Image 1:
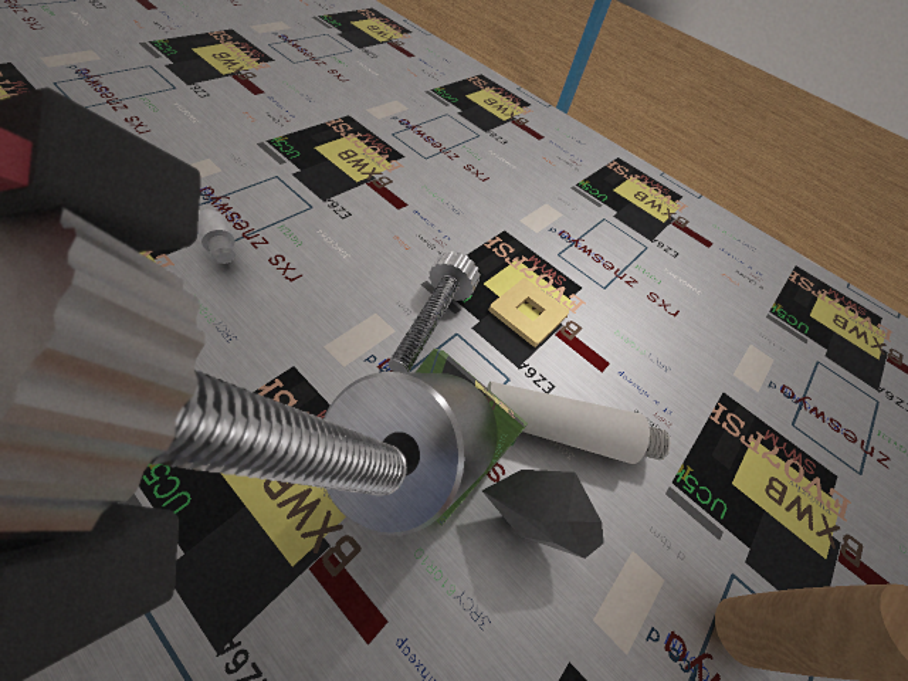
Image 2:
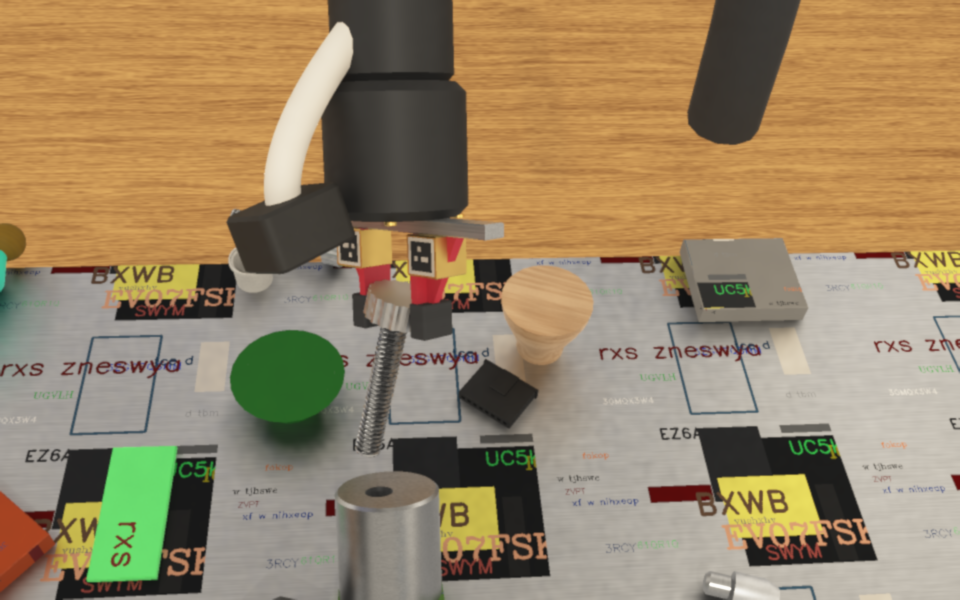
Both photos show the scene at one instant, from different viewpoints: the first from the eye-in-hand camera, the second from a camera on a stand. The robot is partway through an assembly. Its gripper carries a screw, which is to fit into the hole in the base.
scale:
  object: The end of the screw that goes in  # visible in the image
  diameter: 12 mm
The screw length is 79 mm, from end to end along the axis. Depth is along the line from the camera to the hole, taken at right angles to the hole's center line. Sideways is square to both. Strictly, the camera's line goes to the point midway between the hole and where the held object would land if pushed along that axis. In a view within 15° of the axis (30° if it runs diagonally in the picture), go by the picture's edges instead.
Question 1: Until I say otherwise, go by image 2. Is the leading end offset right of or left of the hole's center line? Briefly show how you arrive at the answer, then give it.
Leading end at (367, 450), hole at (379, 491)
Gap along the axis ≈ 21.5 mm
Pushed straight in, it lands at (369, 495)
Its miss has a component of 9.8 px left
Scale that way ≈ 2.19 px/mm
Offset = 9.8 / 2.19 = 4.5 mm
So: left
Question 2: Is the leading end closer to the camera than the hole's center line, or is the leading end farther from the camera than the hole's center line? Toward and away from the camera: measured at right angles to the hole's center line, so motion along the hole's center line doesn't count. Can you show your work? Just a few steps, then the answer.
Image 2: leading end at (367, 450), hole at (379, 491)
Image 1: leading end at (385, 470), hole at (399, 454)
Let g be the gap along the axis, d the offset away from image 2's camera, and s the offset to the right in image 2
s ≈ -4.5 mm
In image 2 it looks 18.6 mm out along the axis: 0.93 g + 0.37 d = 18.6
In image 1 it looks 4.4 mm out along the axis: 0.44 g + 0.8 d + 0.41 s = 4.4
Solving: g = 21.6 mm, d = -4.1 mm
So: closer
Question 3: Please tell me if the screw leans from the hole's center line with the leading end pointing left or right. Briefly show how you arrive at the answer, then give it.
Leading end at (367, 450)
50 mm back along its center line: (388, 353)
If it were straight, that would be at (363, 343)
The difference has a component of 25.2 px right
At about 2.29 px/mm, that's 25.2 / 2.29 = 11.0 mm
Its back end leans asin(11.0 / 50) = 13° that way, so its leading end points left
So: left
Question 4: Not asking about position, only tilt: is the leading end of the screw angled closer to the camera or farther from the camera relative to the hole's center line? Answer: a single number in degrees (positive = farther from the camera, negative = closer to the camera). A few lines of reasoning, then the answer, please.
If it were straight, the screw would be seen about 71° from end-on
It's seen about 59° from end-on
Its back end leans 71 - 59 = 12° closer to the camera, so its leading end points farther from the camera
So: 12
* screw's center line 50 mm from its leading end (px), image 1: (222, 427)
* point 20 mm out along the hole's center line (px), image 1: (366, 468)
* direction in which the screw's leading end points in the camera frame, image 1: [0.30, 0.39, 0.87]
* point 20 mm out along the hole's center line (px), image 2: (377, 450)
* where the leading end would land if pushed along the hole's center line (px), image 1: (418, 454)
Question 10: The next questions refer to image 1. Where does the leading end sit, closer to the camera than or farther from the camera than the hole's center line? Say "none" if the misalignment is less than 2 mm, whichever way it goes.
closer
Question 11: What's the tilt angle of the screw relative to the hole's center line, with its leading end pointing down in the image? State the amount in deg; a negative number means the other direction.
17
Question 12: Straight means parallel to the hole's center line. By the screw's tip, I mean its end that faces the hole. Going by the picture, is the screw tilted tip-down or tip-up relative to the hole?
tip-down
